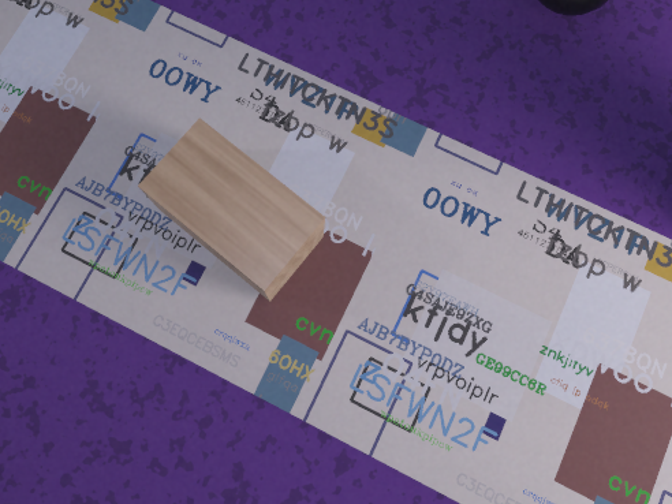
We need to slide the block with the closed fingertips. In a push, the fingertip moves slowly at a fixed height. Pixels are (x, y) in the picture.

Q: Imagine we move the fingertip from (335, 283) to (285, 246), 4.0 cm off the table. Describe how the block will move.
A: It slides along with almost no turn.
